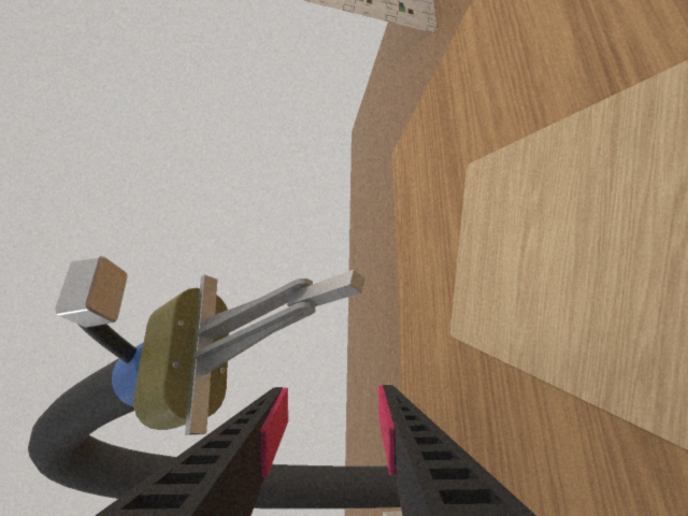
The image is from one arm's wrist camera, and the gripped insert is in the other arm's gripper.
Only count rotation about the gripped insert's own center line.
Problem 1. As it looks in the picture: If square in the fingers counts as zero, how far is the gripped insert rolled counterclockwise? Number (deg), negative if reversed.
-17
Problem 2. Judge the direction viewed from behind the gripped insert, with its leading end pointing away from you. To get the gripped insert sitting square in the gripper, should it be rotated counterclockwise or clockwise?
clockwise
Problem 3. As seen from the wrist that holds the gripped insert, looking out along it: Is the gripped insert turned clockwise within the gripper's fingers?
no
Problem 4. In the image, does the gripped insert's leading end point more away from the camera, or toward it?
toward
